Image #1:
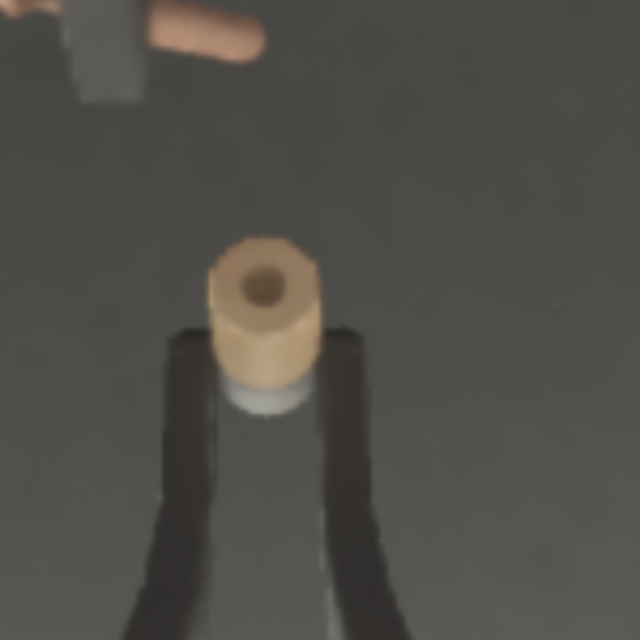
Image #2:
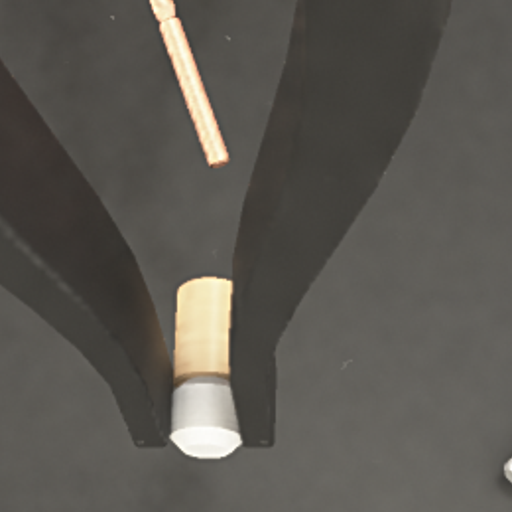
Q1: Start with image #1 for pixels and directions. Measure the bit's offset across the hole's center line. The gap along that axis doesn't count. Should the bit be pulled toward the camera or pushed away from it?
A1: pulled
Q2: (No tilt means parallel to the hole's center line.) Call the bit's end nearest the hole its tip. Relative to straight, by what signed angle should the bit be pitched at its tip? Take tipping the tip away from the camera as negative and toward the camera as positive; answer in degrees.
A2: +22°
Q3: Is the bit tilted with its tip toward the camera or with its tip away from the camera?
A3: It's tilted 22° with its tip away from the camera.
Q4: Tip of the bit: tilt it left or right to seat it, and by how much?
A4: Left by 21°
